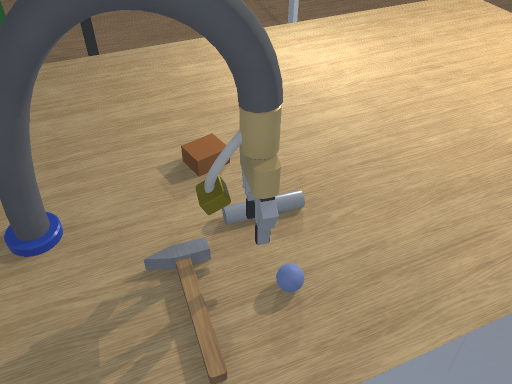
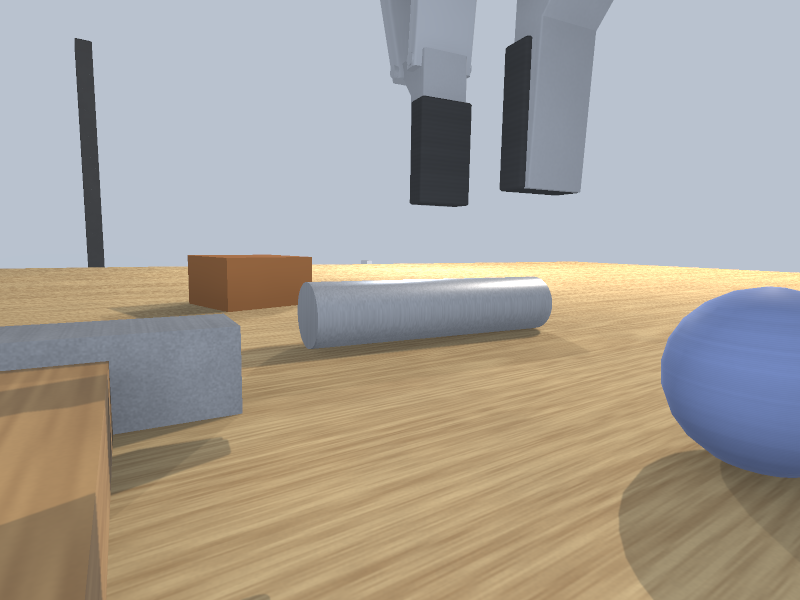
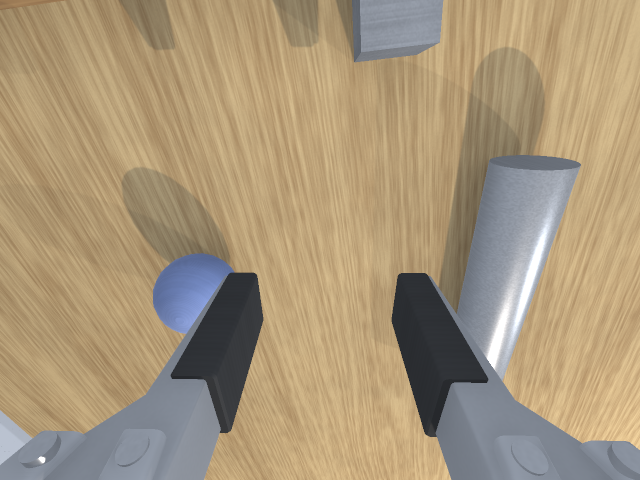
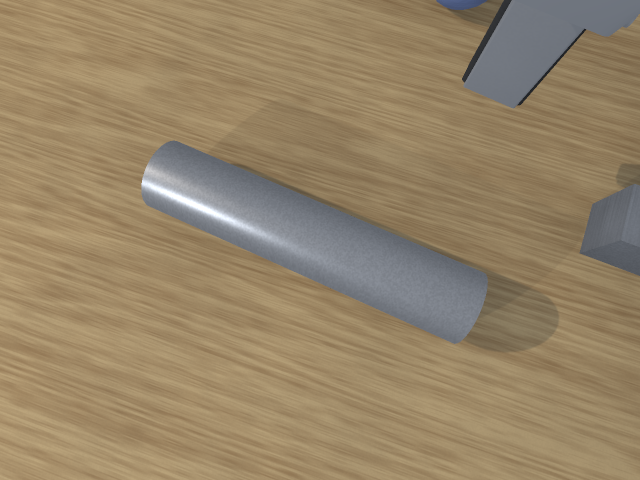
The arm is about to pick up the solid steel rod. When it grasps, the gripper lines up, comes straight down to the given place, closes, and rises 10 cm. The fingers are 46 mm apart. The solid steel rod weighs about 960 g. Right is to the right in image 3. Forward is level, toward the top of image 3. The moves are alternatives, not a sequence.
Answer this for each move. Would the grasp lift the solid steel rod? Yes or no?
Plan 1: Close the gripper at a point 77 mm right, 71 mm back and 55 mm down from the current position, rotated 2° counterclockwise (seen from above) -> No
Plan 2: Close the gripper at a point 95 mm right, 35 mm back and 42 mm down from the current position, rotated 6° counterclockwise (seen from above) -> No
